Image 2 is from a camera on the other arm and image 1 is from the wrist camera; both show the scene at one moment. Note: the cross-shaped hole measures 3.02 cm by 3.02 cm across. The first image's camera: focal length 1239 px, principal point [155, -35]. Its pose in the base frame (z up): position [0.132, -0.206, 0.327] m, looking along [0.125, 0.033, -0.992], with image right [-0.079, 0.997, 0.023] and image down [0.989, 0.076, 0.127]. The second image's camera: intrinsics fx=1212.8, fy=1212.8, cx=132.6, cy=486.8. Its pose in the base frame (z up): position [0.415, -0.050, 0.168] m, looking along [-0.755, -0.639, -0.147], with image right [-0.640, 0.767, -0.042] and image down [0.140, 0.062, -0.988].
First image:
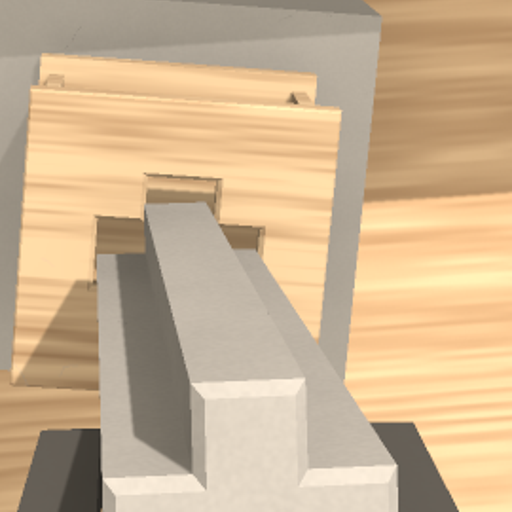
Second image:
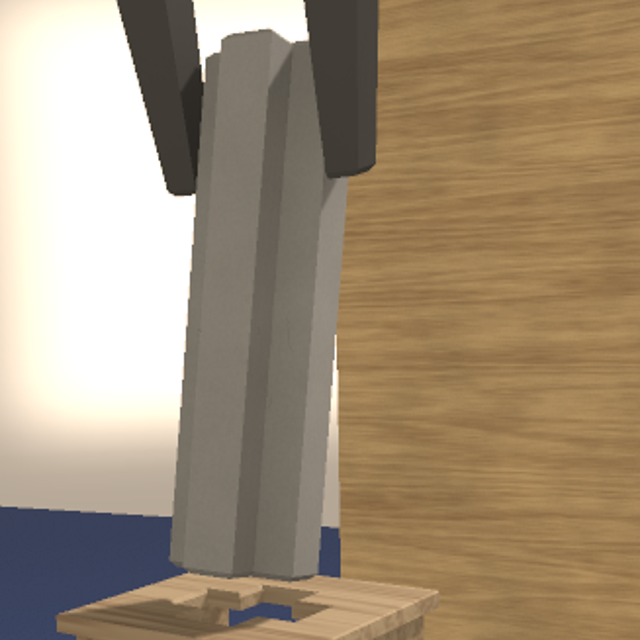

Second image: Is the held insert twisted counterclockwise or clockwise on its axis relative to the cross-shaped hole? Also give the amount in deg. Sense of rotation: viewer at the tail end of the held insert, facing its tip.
6 degrees counterclockwise
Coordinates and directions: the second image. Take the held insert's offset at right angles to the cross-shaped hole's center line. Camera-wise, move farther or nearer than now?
Farther
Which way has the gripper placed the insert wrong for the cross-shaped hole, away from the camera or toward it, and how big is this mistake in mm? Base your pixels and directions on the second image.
Toward the camera, 1 mm.
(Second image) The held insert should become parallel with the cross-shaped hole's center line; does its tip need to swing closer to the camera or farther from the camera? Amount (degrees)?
7 degrees farther
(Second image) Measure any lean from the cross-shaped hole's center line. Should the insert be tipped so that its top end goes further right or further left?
left
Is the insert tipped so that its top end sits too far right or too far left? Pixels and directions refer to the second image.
right
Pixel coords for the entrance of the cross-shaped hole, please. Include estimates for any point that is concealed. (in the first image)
[176, 259]
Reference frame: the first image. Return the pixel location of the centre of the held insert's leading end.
[176, 281]
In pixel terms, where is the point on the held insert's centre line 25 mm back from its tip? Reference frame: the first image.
[187, 317]
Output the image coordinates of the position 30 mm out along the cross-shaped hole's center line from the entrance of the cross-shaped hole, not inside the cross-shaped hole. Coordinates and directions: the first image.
[183, 326]
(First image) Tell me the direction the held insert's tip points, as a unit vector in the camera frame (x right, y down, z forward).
[-0.05, 0.03, 1.00]
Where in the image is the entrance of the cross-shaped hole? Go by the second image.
[247, 604]
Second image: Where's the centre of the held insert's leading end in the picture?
[242, 572]
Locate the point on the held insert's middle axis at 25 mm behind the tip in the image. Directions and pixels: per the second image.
[251, 450]
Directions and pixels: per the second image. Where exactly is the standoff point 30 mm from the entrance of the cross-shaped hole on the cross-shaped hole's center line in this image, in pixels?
[243, 459]
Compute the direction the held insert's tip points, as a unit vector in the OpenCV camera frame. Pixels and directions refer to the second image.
[-0.07, 1.00, 0.04]
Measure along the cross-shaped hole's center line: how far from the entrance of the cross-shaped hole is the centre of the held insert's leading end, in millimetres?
7 mm
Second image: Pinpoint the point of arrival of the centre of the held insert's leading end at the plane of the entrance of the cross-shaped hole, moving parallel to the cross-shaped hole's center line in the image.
[243, 605]
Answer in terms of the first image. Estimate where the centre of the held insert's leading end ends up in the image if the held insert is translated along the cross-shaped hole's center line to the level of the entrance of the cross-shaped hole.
[174, 267]
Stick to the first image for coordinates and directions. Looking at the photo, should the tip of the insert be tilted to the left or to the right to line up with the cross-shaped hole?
To the right.
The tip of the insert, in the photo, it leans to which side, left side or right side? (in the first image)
left
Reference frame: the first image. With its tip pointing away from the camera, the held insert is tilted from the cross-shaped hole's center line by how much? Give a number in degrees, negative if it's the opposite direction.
9
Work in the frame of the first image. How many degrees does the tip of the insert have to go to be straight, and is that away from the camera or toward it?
9°, toward the camera
